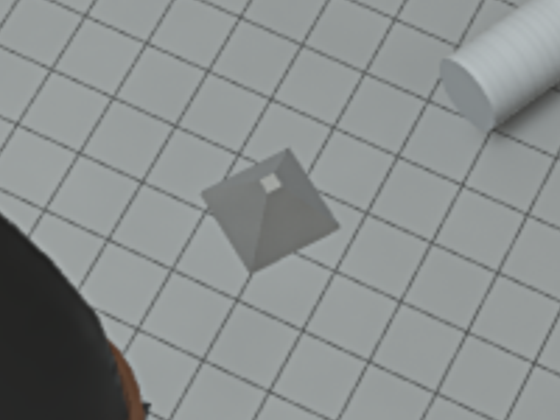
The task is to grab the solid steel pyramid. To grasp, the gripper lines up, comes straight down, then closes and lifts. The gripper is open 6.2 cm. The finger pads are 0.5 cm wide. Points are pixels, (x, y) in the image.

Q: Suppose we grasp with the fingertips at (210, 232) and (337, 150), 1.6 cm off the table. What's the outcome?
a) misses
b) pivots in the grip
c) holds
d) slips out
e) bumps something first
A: d
